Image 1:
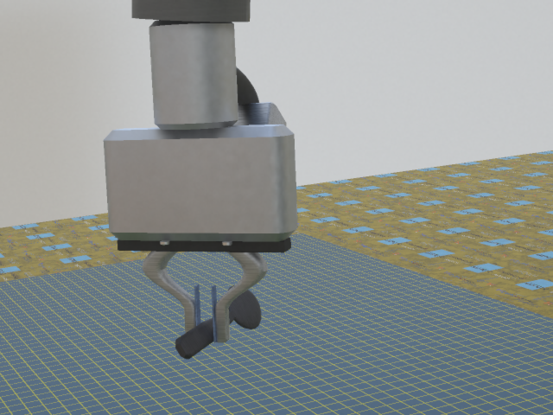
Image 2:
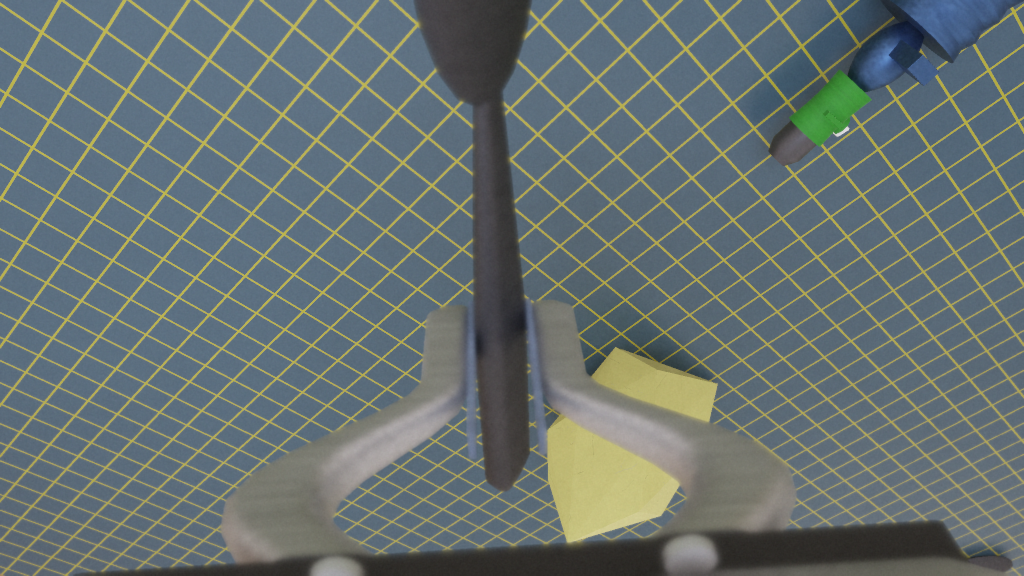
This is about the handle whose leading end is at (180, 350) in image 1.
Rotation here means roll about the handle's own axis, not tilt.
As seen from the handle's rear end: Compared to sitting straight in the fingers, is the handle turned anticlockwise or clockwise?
Clockwise
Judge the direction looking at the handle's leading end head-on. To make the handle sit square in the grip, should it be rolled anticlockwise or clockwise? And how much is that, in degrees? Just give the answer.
31 degrees clockwise
